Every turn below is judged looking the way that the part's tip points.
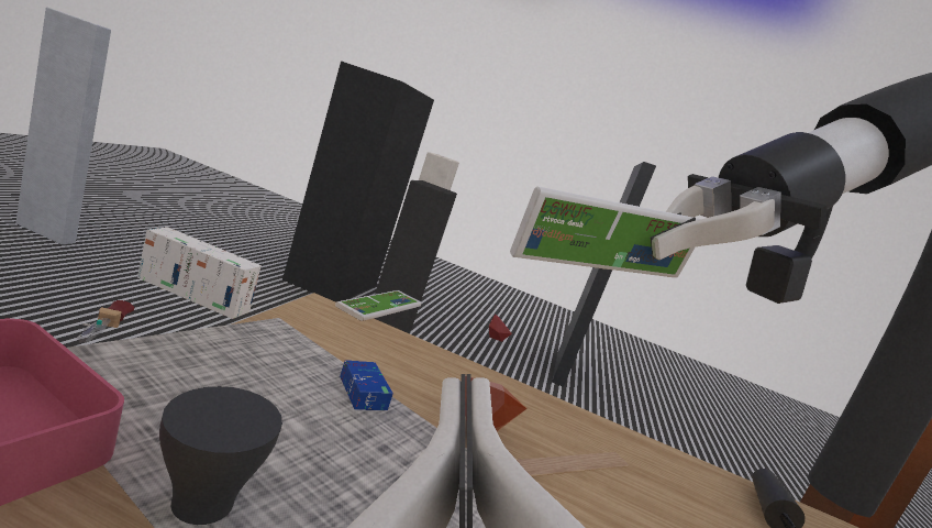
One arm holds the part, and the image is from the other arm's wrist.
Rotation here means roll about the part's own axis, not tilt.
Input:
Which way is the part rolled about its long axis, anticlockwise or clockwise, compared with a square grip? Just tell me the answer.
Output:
Anticlockwise

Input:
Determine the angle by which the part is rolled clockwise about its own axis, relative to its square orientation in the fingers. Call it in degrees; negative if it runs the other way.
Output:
-12
